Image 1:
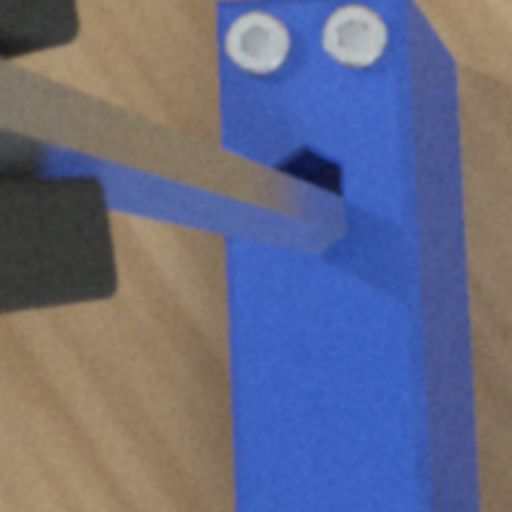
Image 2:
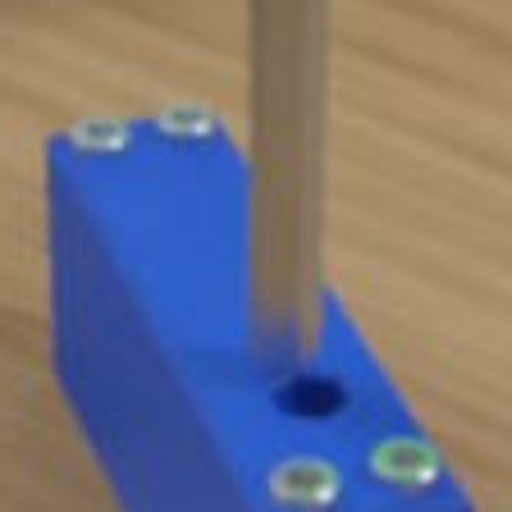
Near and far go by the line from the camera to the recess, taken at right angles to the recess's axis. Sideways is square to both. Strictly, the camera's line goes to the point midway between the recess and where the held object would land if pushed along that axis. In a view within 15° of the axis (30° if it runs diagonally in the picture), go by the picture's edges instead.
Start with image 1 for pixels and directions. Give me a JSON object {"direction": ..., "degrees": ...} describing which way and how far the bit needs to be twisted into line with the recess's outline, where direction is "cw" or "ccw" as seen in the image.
{"direction": "cw", "degrees": 3.9}

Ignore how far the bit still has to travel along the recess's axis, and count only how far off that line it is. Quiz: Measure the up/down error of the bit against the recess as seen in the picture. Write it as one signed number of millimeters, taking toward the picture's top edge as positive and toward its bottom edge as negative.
-3 mm

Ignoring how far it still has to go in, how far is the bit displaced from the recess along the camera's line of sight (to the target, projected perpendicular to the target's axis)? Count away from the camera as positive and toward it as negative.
-3 mm

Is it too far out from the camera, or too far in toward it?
Too far in toward the camera, 3 mm.

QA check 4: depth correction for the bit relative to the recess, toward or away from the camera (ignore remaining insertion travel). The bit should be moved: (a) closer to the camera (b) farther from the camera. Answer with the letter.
b

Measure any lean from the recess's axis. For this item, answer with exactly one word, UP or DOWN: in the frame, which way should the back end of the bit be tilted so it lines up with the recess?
UP
